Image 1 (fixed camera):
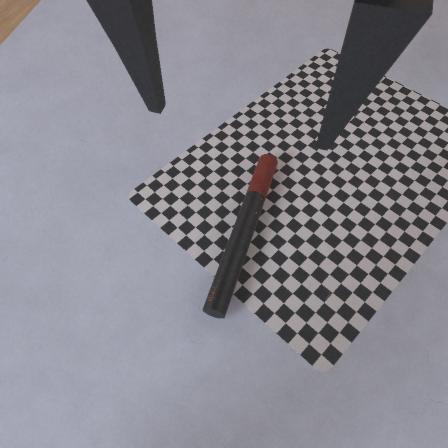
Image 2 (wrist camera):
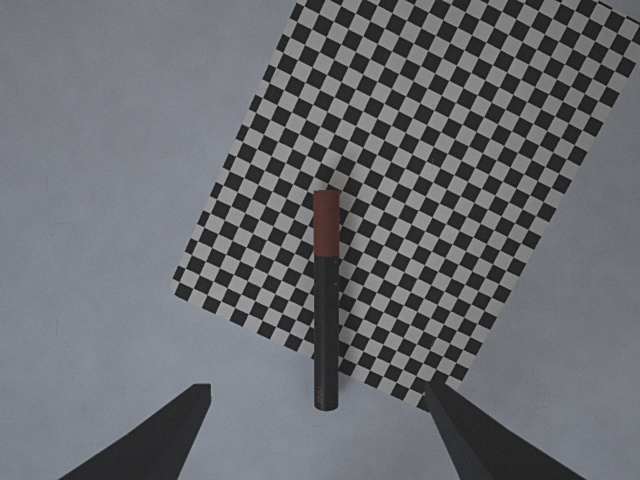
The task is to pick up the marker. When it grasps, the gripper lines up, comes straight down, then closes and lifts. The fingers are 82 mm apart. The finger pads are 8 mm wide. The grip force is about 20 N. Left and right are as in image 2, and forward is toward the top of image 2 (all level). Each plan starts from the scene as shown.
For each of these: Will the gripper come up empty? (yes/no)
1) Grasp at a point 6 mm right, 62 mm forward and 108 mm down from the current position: no
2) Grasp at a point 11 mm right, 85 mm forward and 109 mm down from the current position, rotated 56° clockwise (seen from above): yes
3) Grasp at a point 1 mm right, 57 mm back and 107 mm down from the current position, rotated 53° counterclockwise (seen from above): yes
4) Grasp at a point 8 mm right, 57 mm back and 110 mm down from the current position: no
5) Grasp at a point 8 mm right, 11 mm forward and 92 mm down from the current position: yes
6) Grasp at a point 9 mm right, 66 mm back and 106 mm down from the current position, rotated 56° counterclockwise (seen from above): yes
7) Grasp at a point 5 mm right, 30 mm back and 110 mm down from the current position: no
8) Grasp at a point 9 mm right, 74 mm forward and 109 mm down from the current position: no
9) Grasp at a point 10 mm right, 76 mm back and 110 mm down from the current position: yes
